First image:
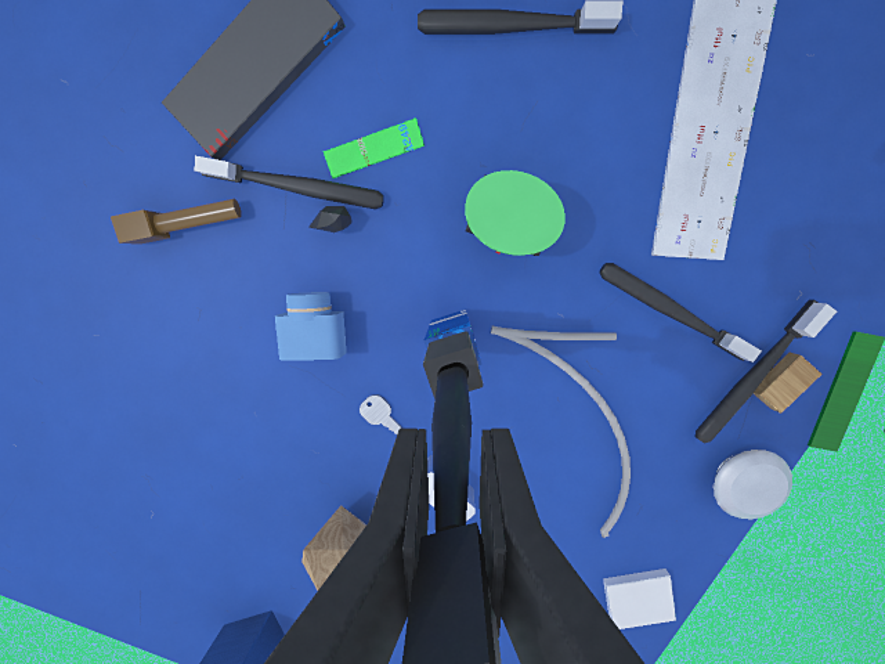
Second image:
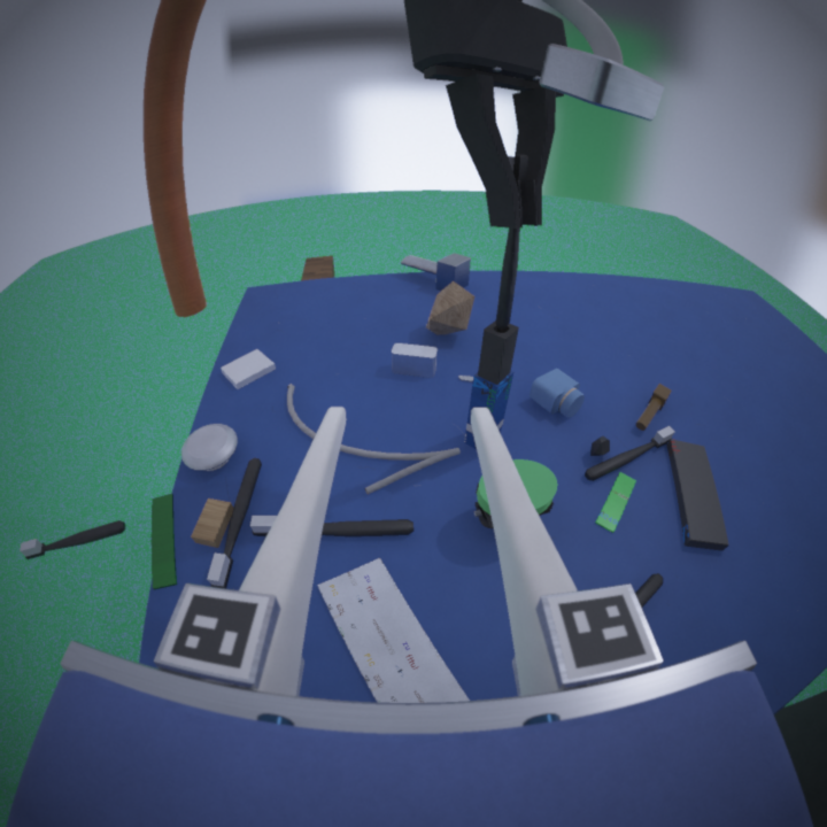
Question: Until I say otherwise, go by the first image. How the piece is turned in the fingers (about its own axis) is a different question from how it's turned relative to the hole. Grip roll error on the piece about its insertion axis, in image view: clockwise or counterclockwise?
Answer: counterclockwise
